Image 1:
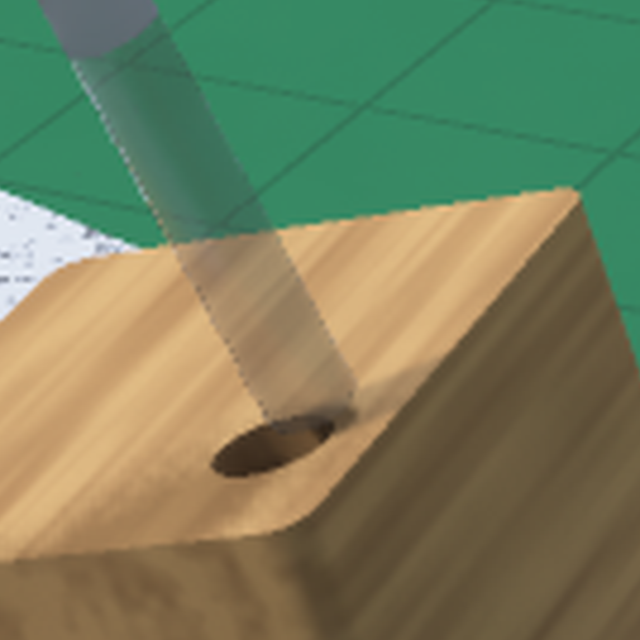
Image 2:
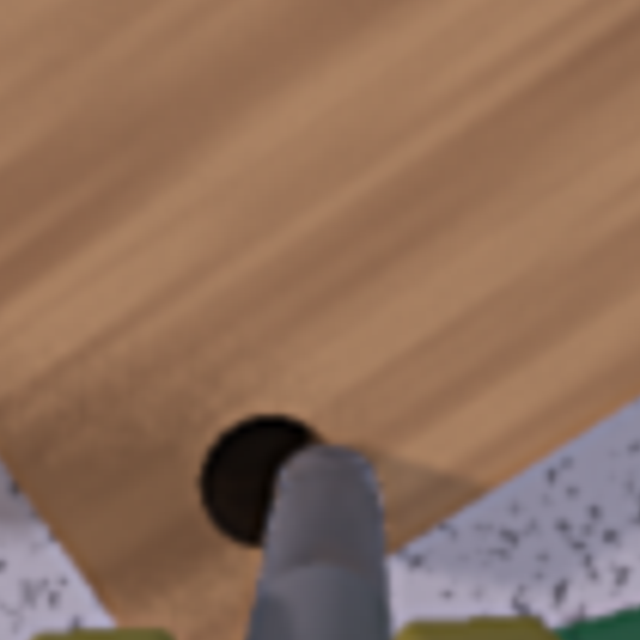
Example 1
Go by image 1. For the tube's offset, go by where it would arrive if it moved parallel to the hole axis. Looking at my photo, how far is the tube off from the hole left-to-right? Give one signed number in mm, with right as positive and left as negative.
+5.6 mm
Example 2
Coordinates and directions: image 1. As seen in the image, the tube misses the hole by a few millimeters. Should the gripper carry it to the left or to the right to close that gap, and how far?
To the left, 5.6 mm
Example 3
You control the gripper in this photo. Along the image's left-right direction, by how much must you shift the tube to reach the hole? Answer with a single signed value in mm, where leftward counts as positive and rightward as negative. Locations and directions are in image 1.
+5.6 mm
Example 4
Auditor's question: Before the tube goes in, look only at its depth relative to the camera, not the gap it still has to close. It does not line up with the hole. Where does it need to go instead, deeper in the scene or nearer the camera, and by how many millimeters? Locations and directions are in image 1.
Nearer the camera, 1.4 mm
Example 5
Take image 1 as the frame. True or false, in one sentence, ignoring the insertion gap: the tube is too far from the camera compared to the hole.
True, it is too far from the camera.
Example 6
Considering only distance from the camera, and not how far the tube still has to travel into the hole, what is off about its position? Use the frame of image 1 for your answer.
It is too far from the camera
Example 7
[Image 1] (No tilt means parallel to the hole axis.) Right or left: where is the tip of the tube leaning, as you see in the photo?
right
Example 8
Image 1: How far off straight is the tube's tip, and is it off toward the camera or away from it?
4°, away from the camera
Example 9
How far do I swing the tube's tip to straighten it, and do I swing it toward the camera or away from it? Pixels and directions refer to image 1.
4°, toward the camera
